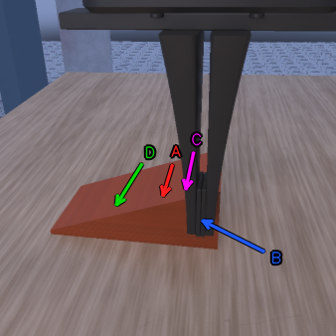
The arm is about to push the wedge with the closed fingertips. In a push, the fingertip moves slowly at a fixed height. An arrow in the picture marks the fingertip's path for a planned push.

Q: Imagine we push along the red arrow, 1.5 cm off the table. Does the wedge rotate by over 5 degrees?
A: No.
